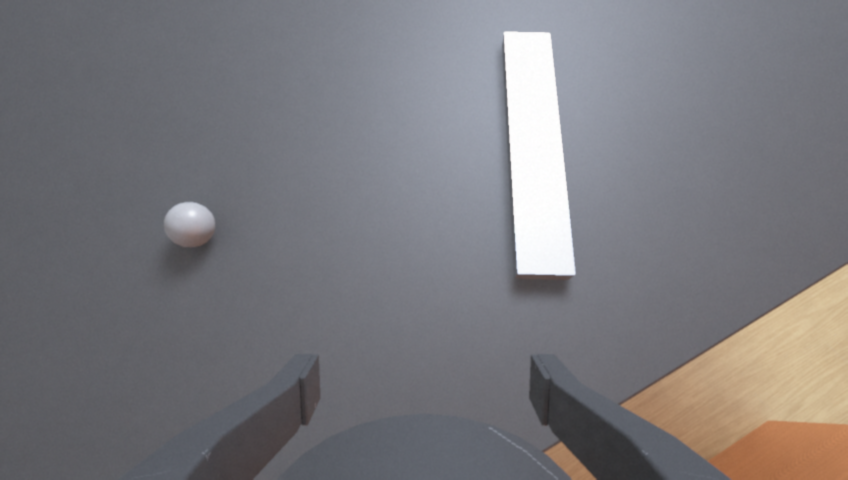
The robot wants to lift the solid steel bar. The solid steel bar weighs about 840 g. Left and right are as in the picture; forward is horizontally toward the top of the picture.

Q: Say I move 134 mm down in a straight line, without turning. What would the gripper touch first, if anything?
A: The table
